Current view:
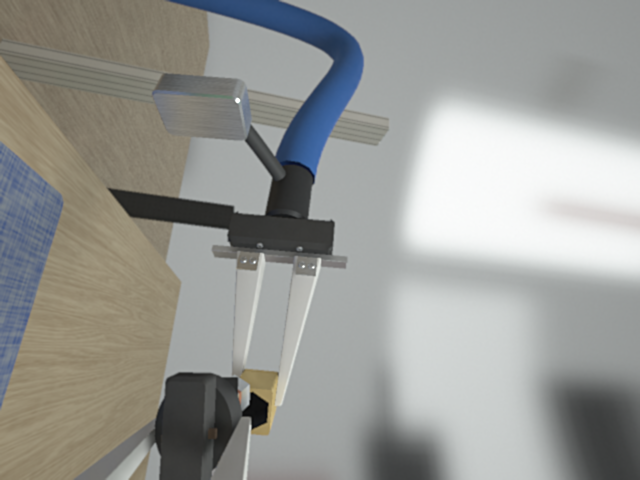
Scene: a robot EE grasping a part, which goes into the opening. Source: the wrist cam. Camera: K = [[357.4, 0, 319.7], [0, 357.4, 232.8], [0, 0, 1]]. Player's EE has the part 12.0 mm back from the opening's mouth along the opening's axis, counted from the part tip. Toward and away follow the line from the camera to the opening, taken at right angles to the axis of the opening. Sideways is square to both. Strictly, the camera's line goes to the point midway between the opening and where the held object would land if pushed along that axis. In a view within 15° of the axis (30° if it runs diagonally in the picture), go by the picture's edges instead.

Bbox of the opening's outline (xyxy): [233, 392, 268, 430]
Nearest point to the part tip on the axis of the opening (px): (246, 421)
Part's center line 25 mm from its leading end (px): (219, 406)
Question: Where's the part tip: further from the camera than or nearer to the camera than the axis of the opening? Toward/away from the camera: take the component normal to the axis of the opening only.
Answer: Nearer
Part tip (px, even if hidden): (234, 393)
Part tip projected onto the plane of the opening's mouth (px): (239, 384)
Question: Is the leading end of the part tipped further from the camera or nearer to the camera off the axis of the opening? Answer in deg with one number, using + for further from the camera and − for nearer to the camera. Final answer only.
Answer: 6.1
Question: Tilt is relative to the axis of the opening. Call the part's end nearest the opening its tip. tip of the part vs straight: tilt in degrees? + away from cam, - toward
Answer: +6.1°
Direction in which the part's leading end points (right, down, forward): [0.10, 0.16, 0.98]
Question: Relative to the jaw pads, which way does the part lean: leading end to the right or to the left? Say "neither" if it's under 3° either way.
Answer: Right
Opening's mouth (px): (250, 411)
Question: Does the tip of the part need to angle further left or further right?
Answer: Further left
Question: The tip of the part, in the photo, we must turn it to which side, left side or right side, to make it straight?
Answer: left
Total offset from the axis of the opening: 19 mm
